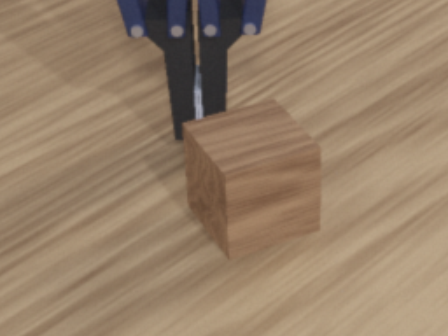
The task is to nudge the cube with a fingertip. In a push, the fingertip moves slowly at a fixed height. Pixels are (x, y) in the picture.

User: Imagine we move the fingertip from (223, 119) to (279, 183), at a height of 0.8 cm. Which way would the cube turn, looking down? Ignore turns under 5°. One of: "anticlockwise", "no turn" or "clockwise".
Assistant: clockwise
